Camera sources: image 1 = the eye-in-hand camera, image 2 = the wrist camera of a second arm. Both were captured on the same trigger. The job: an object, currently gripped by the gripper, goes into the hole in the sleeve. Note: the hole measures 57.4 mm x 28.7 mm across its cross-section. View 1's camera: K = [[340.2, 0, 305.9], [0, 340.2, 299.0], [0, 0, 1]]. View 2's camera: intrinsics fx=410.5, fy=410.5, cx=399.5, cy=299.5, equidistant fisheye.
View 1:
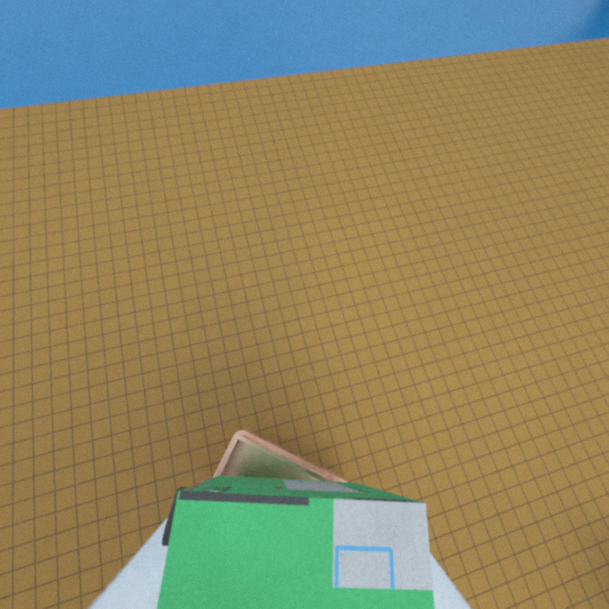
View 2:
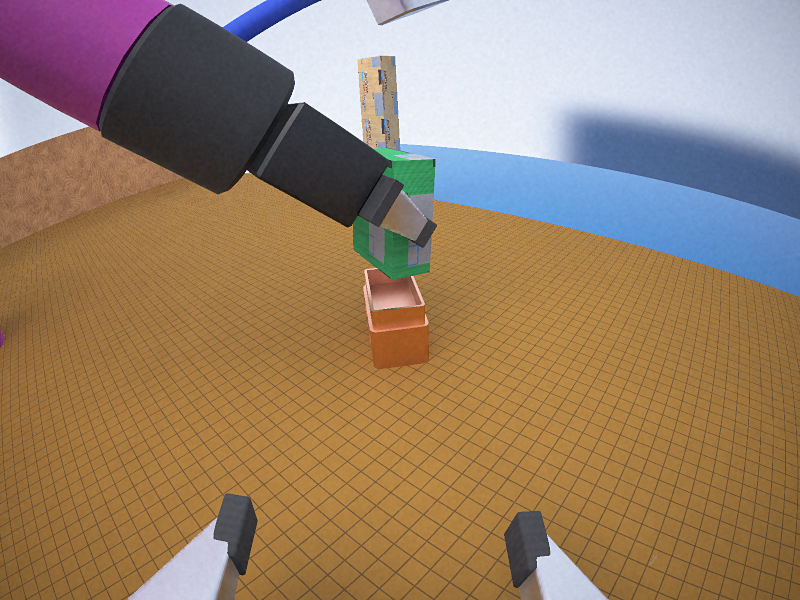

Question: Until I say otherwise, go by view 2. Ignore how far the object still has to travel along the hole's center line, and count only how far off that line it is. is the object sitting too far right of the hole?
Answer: no
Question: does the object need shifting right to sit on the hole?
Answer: yes
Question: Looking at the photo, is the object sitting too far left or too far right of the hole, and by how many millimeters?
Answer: Too far left, 0.7 mm
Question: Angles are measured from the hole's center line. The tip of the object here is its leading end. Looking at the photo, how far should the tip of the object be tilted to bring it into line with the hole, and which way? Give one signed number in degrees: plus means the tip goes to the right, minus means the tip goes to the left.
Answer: 4°
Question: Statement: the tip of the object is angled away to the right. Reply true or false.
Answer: false
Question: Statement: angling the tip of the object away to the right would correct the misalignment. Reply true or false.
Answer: true
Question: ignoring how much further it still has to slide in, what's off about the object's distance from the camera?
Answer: it's too close
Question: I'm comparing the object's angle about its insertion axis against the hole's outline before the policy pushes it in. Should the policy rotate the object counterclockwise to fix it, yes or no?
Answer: No.
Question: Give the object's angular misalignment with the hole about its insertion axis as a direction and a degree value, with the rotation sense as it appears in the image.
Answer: anticlockwise 21 deg
